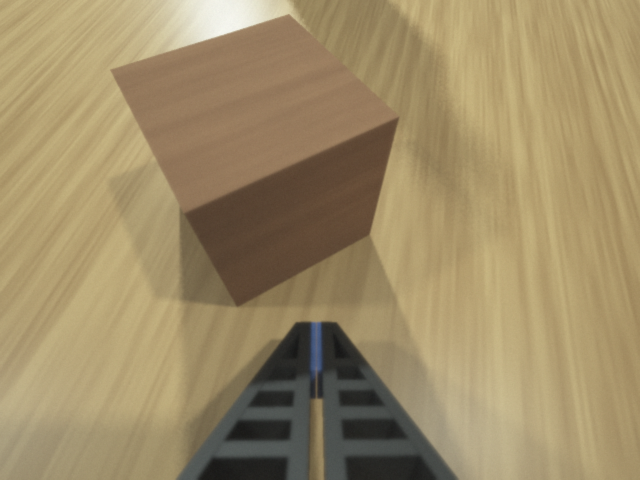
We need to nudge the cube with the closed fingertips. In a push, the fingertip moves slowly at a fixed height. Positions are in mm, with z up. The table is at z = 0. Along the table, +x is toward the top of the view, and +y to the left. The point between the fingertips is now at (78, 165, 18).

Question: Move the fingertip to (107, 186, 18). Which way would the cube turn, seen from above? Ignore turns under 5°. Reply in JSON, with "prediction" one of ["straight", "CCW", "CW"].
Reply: {"prediction": "CW"}
